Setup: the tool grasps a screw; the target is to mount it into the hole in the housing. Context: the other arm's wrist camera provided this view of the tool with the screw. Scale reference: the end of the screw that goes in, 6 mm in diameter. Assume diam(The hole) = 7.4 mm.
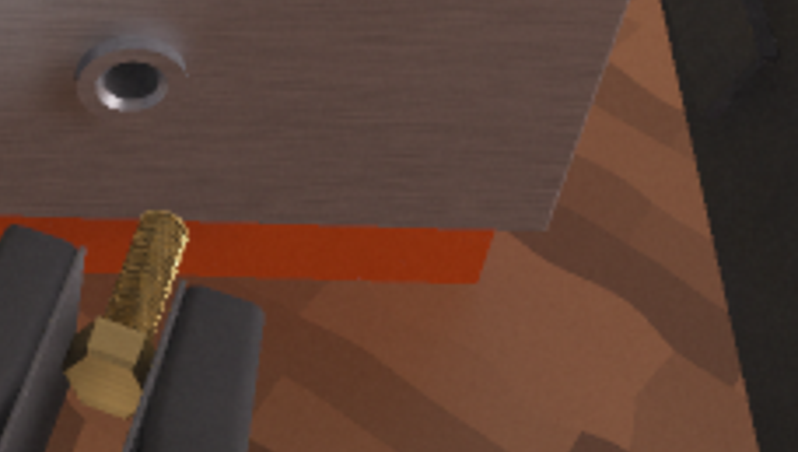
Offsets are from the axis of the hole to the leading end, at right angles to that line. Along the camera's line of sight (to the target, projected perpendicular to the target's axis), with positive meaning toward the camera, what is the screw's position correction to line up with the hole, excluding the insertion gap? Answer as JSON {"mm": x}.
{"mm": -1.4}
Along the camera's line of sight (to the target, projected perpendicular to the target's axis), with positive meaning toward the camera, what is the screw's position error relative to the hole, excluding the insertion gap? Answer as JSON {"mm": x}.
{"mm": 1.4}
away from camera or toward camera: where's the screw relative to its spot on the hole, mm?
toward camera, 1.4 mm
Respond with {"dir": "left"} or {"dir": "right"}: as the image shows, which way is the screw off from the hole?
{"dir": "right"}
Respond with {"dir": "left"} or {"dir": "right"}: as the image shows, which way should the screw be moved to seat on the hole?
{"dir": "left"}
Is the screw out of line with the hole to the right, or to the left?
right
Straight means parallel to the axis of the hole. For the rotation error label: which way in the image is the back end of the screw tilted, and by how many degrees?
Left, 20°
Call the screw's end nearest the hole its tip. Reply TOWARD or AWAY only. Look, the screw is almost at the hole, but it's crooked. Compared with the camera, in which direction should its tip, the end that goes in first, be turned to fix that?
TOWARD
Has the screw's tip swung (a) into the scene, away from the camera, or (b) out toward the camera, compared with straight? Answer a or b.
a
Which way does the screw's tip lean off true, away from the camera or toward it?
Away
